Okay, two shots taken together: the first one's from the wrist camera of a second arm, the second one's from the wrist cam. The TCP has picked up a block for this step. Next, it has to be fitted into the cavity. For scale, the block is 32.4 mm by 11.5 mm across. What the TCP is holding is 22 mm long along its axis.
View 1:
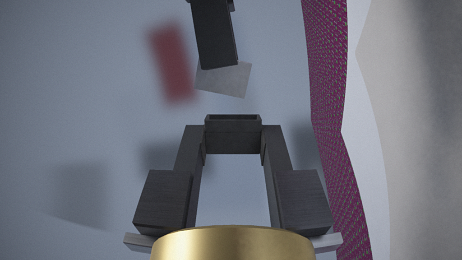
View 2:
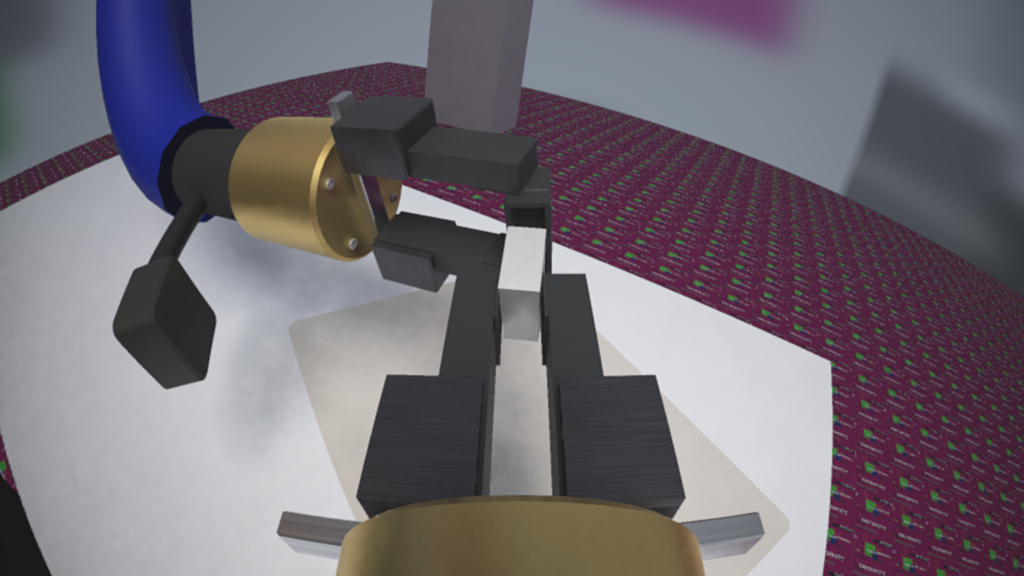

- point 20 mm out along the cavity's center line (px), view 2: [527, 283]
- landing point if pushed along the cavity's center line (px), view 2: [529, 225]
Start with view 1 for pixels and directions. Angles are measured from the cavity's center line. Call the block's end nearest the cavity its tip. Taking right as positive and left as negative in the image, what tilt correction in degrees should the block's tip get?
11.2°
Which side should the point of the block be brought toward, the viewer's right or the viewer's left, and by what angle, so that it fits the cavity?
The viewer's right, 11.2°
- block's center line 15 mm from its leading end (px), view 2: [522, 297]
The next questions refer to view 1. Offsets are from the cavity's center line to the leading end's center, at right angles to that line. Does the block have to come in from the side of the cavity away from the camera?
Yes
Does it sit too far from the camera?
Yes.
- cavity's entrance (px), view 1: [233, 117]
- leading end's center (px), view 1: [220, 91]
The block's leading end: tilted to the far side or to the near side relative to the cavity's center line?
far side
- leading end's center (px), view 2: [527, 258]
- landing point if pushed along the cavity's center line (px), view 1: [220, 116]
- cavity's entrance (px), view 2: [529, 243]
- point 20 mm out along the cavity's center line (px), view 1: [233, 87]
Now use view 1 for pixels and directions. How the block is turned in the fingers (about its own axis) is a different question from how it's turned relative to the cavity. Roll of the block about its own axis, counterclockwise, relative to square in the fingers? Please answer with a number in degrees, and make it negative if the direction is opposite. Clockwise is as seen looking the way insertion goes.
1.2
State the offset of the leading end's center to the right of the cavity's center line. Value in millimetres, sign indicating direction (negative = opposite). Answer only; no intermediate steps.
-8.4
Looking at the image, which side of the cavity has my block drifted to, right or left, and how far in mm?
Left, 8.4 mm
